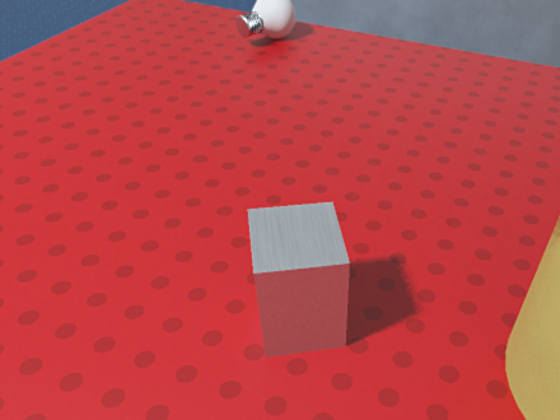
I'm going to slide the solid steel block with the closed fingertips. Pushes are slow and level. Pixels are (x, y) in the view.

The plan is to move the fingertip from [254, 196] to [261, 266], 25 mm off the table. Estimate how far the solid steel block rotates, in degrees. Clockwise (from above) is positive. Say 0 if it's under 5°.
-29
